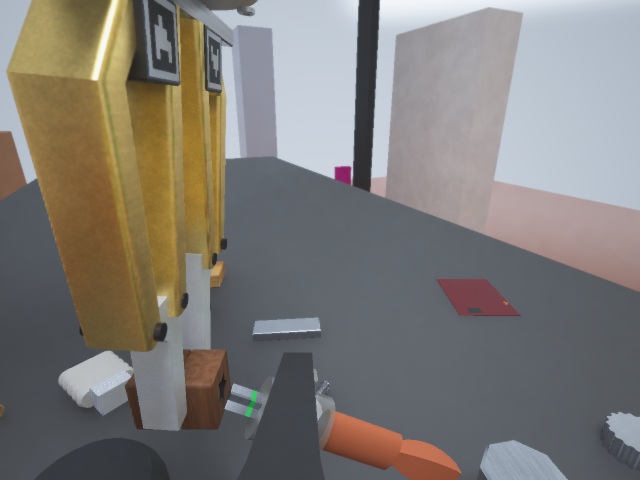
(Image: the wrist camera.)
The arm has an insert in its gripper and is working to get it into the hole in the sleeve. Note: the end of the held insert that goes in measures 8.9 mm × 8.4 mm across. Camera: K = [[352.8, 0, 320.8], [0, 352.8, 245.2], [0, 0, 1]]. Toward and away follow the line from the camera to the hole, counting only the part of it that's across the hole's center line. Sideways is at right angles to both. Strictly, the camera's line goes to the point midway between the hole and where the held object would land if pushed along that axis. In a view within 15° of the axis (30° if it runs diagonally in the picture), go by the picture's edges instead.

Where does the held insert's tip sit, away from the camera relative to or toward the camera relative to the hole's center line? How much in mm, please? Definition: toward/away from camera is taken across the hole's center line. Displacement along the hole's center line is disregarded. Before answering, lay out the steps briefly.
Tip at (228, 396), hole at (222, 387)
Gap along the axis ≈ 3.2 mm
Pushed straight in, it lands at (219, 396)
Its miss has a component of 2.7 px toward the camera
Scale that way ≈ 0.73 px/mm
Offset = 2.7 / 0.73 = 3.7 mm
Answer: toward, 3.7 mm
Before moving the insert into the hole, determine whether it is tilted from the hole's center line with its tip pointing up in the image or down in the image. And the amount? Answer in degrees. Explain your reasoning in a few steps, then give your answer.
Tip at (228, 396)
50 mm back along its center line: (349, 437)
If it were straight, that would be at (369, 396)
The difference has a component of 44.5 px down in the image
At about 3.0 px/mm, that's 44.5 / 3.0 = 14.8 mm
Its rear end leans asin(14.8 / 50) = 17° that way, so its tip points up in the image
Answer: up, 17°
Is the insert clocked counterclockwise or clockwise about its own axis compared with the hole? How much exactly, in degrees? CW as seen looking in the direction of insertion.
clockwise, 6°
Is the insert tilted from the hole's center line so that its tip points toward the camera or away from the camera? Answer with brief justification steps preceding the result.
If it were straight, the insert would be seen about 76° from end-on
It's seen about 99° from end-on
Its rear end leans 99 - 76 = 23° away from the camera, so its tip points toward the camera
Answer: toward
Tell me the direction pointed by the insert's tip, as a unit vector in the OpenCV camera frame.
[-0.88, -0.41, -0.23]
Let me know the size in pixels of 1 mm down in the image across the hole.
2.9
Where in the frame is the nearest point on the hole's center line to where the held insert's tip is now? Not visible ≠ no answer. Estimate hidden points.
(231, 387)
